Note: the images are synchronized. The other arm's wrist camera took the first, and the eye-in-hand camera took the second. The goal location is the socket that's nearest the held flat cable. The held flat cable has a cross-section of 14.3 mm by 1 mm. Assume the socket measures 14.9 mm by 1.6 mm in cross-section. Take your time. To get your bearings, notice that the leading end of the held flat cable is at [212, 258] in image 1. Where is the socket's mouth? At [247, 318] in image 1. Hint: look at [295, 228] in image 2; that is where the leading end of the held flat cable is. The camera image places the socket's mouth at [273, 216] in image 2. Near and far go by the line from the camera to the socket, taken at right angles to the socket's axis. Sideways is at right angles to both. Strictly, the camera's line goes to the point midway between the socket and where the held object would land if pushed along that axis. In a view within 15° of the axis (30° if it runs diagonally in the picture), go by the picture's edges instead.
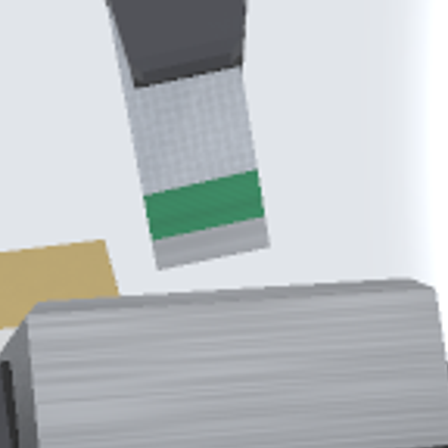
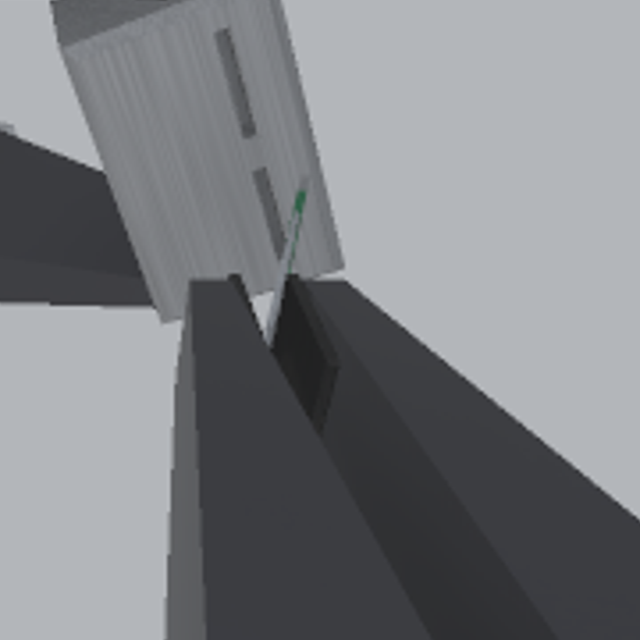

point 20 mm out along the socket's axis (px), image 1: [228, 169]
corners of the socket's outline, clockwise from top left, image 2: [254, 172], [266, 168], [291, 258], [279, 262]
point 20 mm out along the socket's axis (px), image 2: [315, 305]
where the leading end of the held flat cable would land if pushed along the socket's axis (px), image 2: [278, 194]
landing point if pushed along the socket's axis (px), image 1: [220, 322]

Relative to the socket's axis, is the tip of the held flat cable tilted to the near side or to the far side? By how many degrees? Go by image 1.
21° to the far side

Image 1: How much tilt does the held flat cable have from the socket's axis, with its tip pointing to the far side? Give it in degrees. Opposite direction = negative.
21

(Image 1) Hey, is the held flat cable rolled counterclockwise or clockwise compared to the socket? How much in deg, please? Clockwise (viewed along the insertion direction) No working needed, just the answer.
22° clockwise

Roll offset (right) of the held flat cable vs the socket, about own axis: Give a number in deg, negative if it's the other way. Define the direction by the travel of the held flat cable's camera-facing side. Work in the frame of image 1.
-22

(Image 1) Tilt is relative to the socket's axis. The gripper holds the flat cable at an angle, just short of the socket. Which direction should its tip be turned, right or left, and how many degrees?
Left, 3 degrees

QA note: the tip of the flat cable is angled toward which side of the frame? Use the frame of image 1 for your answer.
Right

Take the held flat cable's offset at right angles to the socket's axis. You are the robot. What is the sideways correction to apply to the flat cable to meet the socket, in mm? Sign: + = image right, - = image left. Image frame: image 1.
+3.4 mm

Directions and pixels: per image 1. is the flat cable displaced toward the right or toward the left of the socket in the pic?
toward the left

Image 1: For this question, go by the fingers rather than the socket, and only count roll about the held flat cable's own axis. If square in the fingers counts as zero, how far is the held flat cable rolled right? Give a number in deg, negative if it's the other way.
-1

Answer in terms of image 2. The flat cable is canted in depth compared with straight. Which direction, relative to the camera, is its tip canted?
Away from the camera

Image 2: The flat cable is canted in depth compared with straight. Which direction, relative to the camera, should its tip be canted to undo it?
Toward the camera

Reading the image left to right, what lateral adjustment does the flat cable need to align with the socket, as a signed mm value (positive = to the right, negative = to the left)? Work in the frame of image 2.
-1.8 mm

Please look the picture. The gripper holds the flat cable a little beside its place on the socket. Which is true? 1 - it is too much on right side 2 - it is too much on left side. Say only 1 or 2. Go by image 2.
1
